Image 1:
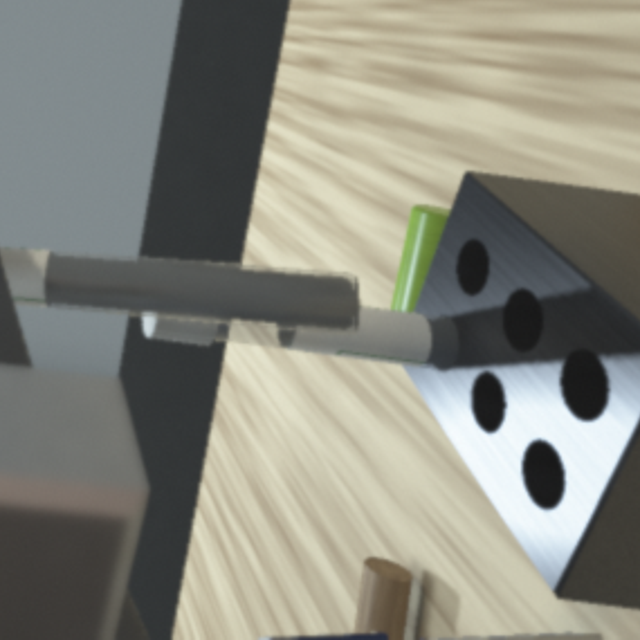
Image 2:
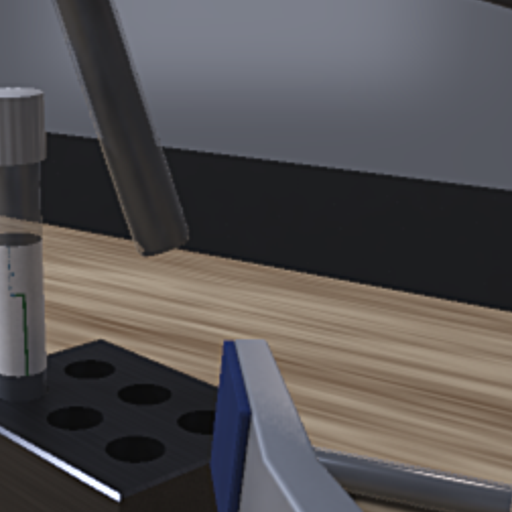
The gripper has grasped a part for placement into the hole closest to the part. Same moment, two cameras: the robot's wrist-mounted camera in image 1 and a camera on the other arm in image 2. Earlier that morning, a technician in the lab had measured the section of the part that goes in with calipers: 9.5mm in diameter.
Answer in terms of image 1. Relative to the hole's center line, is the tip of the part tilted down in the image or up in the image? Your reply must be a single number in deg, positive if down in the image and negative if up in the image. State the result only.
-3

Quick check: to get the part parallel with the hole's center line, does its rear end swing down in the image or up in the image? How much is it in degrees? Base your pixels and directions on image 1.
up, 3°

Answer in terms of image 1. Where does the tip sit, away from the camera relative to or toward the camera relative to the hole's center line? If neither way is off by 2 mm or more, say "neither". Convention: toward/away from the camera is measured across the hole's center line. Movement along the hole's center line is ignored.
toward

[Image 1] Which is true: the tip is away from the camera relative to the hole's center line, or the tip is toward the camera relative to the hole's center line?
toward

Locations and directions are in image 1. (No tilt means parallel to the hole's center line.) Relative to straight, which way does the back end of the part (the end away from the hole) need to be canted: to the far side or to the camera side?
Camera side

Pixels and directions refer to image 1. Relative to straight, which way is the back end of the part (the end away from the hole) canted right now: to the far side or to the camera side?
Far side
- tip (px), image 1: (356, 304)
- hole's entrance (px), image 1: (522, 319)
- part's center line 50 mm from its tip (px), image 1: (38, 277)
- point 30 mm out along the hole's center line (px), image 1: (335, 294)
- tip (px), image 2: (164, 247)
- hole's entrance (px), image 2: (144, 394)
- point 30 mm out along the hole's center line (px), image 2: (145, 234)
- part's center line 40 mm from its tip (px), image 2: (87, 13)
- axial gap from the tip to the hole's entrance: 28.4 mm
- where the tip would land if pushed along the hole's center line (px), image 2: (163, 399)
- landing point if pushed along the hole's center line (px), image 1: (538, 328)
